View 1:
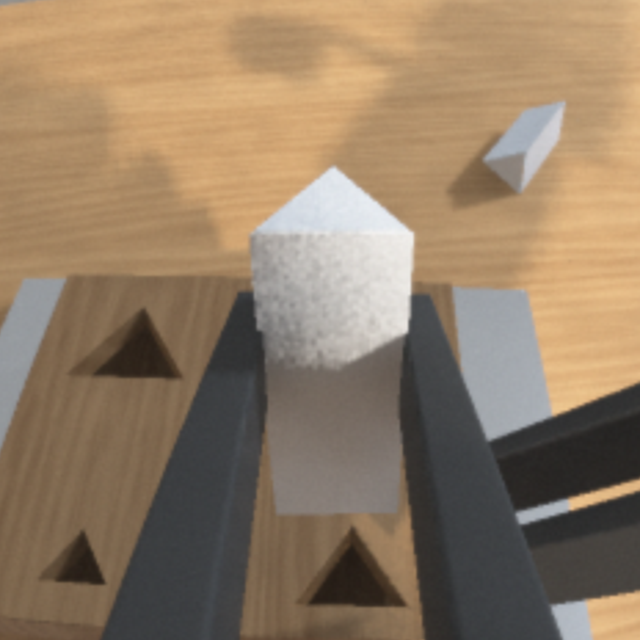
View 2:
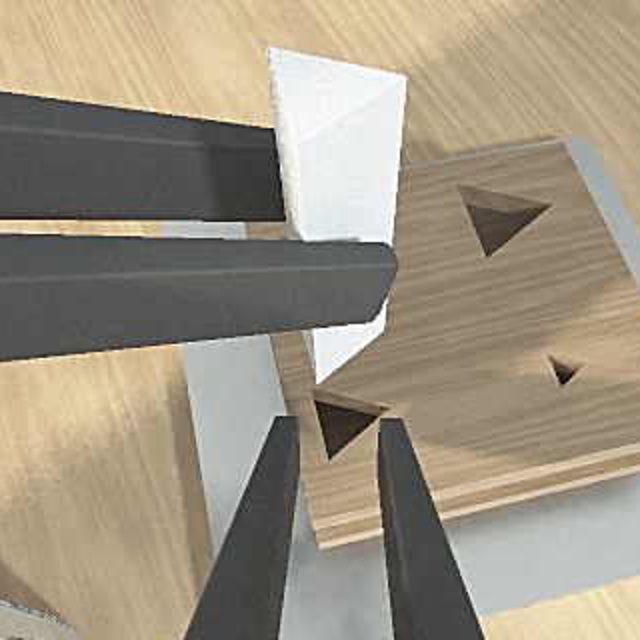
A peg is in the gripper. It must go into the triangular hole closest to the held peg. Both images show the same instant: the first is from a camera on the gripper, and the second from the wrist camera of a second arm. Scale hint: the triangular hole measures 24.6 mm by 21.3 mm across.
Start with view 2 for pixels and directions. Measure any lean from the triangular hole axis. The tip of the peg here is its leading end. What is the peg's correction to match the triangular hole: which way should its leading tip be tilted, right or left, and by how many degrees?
Right, 2.4 degrees

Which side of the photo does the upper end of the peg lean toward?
The right.

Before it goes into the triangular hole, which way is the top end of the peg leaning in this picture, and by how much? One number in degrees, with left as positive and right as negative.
-2.4°

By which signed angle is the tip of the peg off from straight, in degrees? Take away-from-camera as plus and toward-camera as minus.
-1.8°

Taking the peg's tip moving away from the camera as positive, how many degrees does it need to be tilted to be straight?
1.8°

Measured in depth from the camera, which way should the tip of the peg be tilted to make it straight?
Away from the camera

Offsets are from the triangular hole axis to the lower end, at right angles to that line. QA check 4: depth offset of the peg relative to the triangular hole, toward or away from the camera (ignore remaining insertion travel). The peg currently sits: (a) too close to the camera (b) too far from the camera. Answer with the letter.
b

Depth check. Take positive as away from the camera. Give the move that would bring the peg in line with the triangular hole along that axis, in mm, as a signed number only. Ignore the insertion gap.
-3.4
